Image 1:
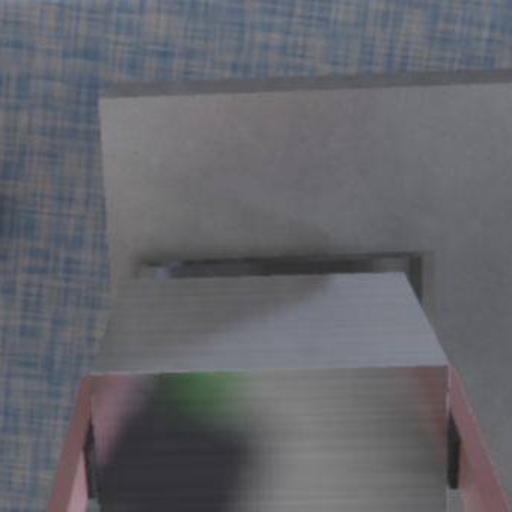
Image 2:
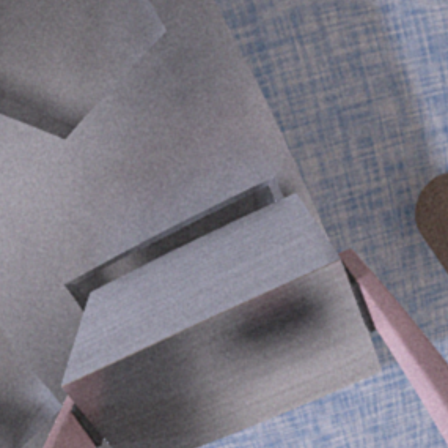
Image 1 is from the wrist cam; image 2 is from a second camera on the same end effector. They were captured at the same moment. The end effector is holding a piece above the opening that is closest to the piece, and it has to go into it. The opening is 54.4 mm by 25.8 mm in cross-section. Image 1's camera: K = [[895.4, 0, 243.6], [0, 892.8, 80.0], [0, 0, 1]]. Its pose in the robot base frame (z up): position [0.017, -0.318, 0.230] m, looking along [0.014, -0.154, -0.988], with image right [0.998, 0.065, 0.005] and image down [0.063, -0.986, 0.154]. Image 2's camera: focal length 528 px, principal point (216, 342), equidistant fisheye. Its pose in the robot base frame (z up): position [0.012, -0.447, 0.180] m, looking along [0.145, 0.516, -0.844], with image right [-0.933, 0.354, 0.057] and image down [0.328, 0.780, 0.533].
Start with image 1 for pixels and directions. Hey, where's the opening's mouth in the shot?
(288, 327)

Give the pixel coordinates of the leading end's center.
(264, 337)

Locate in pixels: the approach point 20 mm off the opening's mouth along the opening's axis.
(294, 375)

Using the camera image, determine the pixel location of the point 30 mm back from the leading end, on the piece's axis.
(269, 419)

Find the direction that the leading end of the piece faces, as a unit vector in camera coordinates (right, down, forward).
[0.00, -0.15, 0.99]

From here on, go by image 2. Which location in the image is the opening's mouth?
(192, 280)

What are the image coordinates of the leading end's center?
(213, 286)

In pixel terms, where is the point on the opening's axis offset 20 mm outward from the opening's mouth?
(194, 320)

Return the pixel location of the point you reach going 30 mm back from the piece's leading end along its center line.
(221, 356)

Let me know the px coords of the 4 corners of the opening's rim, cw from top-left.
(74, 287), (269, 187), (310, 275), (127, 361)

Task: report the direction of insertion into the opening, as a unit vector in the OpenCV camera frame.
[-0.06, -0.53, 0.84]

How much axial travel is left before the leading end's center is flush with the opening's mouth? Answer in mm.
6.4 mm

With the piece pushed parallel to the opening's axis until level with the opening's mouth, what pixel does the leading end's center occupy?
(211, 274)

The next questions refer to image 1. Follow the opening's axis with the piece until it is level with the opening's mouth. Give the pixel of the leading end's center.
(263, 323)

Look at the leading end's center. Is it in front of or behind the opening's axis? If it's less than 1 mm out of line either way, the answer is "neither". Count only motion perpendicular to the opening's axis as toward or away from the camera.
In front

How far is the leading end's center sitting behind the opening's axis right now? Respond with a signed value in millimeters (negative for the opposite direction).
-1.2

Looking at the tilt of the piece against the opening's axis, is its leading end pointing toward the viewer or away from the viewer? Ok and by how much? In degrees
0°

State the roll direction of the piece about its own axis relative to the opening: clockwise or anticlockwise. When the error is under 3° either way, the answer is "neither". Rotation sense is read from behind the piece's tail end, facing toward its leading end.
neither

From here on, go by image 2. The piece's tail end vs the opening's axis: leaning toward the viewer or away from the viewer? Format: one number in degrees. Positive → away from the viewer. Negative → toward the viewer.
0
